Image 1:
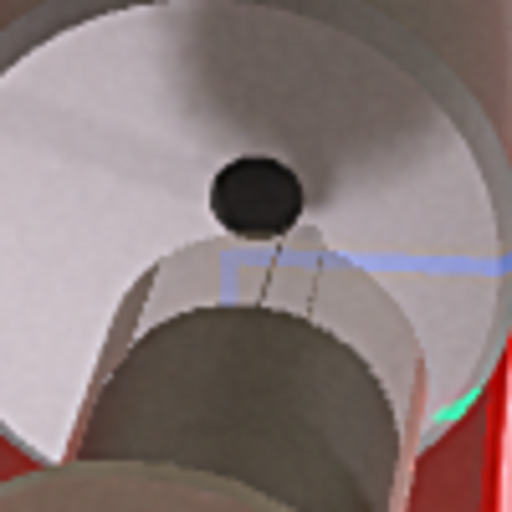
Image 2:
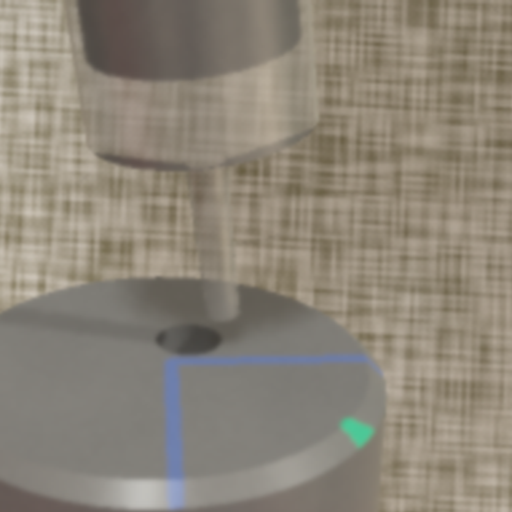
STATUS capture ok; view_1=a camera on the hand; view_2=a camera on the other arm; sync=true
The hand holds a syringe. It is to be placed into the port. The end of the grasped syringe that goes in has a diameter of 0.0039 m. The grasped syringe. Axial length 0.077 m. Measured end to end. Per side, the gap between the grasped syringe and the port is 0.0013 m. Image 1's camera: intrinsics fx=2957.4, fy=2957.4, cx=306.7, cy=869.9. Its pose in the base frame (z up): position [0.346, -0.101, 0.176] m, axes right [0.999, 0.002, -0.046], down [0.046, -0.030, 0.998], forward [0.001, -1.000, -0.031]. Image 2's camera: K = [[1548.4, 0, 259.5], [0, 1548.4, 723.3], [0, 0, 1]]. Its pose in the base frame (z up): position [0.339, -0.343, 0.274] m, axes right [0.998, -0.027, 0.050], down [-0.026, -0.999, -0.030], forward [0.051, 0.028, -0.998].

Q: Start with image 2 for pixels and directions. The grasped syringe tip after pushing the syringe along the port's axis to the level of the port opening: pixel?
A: [223, 346]

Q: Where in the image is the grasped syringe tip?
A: [223, 313]

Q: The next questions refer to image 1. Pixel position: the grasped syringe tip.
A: [302, 244]

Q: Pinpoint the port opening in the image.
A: [256, 198]

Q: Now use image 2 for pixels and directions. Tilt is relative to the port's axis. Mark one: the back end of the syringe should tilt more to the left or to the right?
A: right

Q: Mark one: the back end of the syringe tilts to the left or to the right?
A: left

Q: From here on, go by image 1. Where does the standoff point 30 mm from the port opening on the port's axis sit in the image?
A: [235, 437]

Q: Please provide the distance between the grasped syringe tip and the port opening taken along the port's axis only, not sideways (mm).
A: 3.4 mm

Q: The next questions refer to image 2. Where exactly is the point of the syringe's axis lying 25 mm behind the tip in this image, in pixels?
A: [192, 41]

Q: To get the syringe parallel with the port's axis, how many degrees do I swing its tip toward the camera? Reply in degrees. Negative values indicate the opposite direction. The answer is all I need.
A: 0

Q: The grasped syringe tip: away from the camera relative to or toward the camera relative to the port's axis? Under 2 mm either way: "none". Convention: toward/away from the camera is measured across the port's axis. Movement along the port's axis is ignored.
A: none

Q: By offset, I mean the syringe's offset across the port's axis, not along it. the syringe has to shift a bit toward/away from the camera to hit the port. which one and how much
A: away, 1.3 mm

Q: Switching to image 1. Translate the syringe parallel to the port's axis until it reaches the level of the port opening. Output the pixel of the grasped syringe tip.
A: [303, 219]

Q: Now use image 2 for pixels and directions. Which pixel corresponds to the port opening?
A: [189, 339]

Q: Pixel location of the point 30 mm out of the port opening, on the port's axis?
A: [183, 14]
